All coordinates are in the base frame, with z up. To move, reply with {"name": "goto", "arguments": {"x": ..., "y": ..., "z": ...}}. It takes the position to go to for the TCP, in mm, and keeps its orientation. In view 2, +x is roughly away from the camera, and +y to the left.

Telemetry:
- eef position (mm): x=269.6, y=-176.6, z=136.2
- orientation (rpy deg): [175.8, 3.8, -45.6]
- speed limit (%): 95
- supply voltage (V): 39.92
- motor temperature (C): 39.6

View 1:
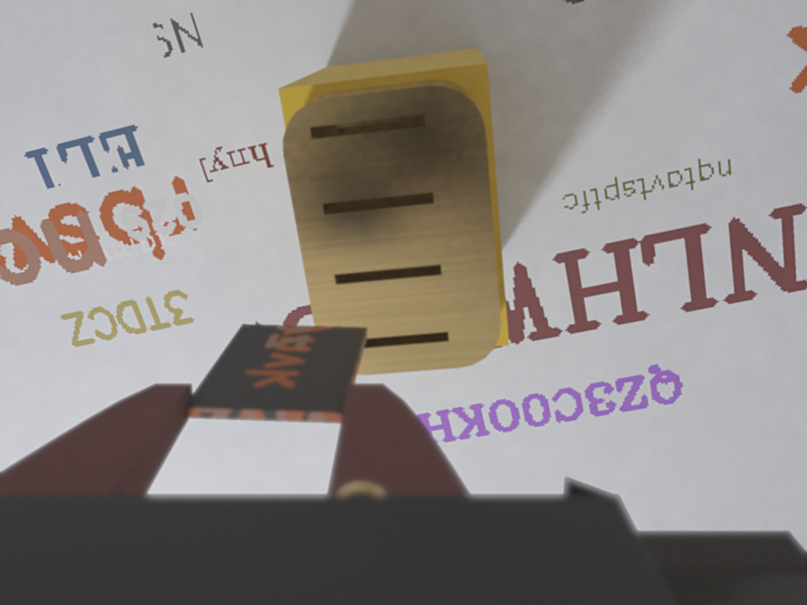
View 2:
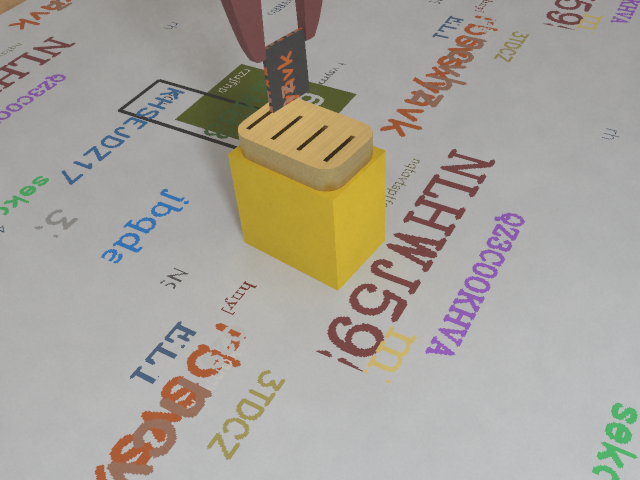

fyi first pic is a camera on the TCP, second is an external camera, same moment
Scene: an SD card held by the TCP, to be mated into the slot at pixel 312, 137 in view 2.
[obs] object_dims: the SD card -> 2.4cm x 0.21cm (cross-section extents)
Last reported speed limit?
95%
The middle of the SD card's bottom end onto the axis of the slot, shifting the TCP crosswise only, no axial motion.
{"name": "goto", "arguments": {"x": 279.8, "y": -185.5, "z": 136.2}}
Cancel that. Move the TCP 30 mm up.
{"name": "goto", "arguments": {"x": 269.6, "y": -176.6, "z": 166.2}}
